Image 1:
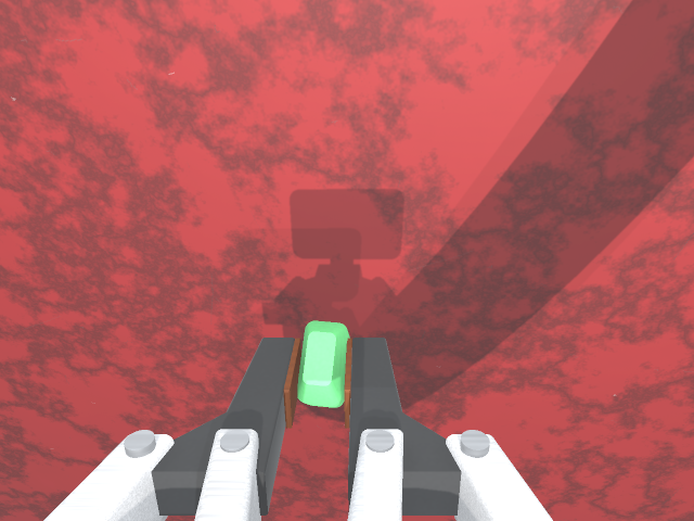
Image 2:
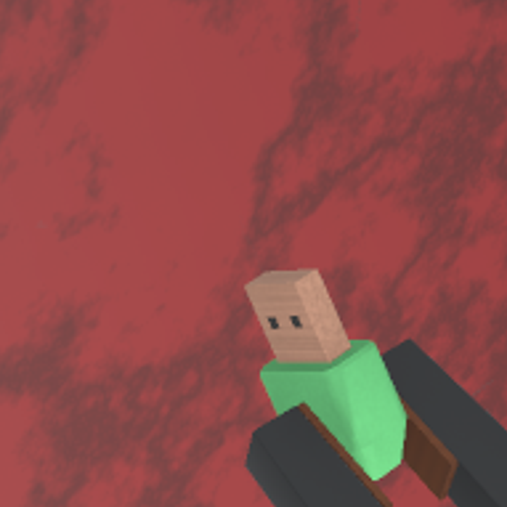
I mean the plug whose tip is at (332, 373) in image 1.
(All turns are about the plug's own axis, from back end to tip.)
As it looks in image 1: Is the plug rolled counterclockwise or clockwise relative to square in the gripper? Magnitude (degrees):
Clockwise, 5°
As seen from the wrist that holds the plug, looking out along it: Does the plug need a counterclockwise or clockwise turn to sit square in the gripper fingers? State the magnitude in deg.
Counterclockwise, 5°
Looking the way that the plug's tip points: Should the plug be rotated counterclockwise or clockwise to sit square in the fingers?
Counterclockwise
